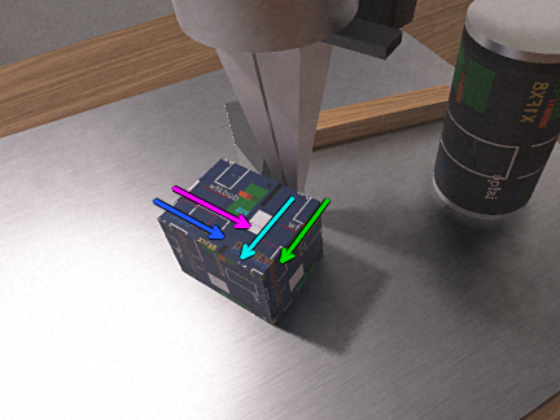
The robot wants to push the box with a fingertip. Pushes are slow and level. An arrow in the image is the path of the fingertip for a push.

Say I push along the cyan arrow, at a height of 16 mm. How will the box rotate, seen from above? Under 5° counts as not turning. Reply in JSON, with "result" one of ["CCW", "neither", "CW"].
{"result": "neither"}
